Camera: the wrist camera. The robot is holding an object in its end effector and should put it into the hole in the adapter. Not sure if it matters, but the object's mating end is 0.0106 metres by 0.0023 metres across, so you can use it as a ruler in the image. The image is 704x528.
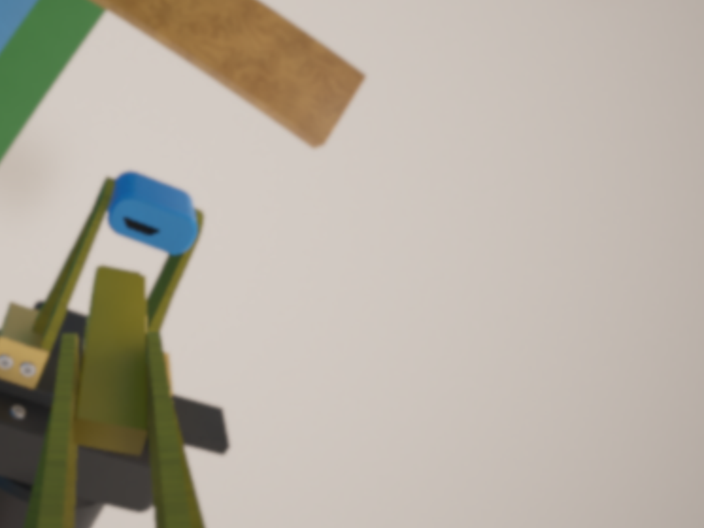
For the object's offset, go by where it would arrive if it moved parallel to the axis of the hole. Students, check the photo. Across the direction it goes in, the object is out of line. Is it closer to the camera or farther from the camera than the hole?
Closer

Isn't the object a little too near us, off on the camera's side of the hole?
Yes

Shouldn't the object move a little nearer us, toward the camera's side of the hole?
No

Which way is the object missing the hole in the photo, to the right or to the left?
It's missing it to the left.

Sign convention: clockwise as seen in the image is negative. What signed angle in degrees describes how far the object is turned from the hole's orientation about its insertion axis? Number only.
11

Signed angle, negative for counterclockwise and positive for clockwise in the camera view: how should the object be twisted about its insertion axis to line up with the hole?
11°

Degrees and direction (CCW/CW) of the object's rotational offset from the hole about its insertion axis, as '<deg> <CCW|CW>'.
11 CCW

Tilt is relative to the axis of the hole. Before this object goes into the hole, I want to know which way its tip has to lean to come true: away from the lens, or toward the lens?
Toward the lens

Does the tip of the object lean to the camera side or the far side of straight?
It leans to the far side, by 5°.

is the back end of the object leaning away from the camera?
no
